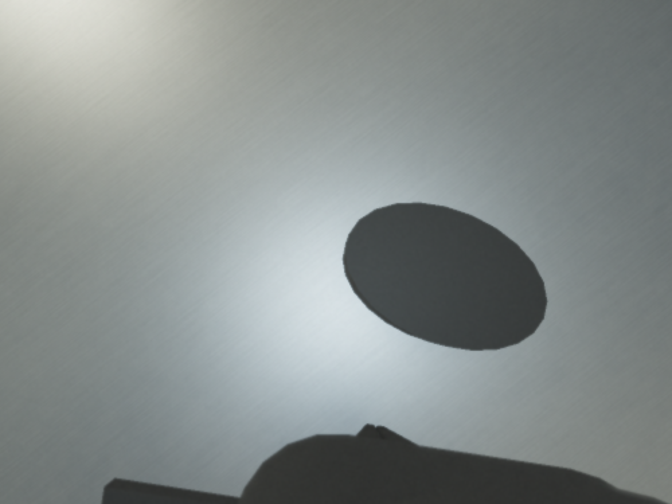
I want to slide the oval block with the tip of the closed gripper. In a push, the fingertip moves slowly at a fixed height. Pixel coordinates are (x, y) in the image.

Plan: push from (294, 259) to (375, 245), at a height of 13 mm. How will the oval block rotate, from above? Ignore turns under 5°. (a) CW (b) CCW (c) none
a
